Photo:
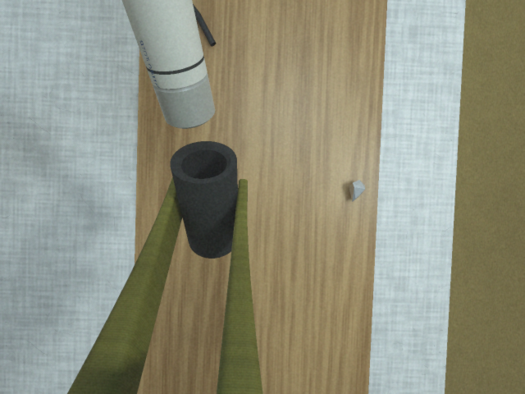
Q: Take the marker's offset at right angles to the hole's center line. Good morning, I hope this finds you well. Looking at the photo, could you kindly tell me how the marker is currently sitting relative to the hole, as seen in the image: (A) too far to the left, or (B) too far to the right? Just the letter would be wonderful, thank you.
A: A

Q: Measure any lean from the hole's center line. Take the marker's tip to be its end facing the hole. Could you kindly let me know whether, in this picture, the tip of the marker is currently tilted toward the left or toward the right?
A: The tip is tilted toward the right.

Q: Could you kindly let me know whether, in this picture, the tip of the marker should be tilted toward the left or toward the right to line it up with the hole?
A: The tip should be tilted toward the left.
